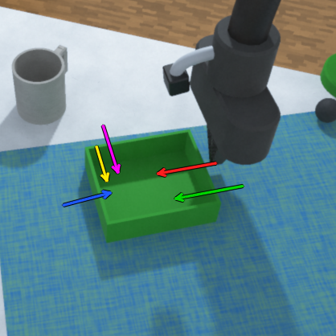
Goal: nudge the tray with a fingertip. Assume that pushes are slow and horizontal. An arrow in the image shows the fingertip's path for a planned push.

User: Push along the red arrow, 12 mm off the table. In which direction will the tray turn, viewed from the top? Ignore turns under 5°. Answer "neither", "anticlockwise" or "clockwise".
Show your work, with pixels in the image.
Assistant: The push goes from [215, 163] to [158, 173].
In the image, it goes mostly left.
The center of mass is at [149, 187].
The push's line passes above the center of mass.
Pushing left, above the center of mass, turns it counterclockwise.
Answer: anticlockwise
